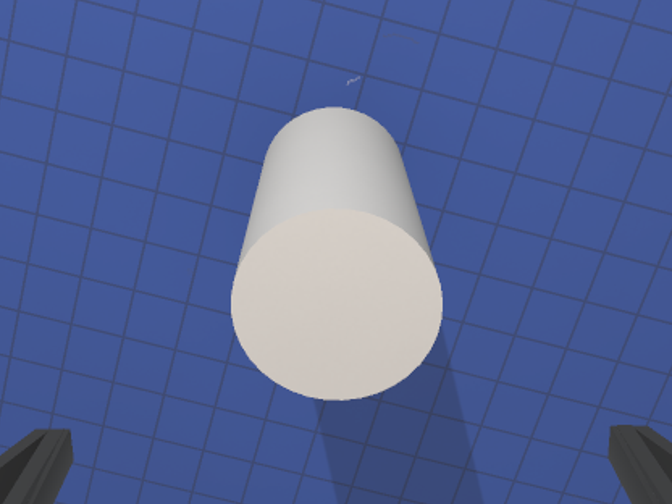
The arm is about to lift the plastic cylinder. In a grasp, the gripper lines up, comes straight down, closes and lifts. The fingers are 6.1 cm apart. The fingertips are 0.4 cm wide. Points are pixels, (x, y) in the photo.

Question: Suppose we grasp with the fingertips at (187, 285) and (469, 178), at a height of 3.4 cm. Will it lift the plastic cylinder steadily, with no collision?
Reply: Yes.
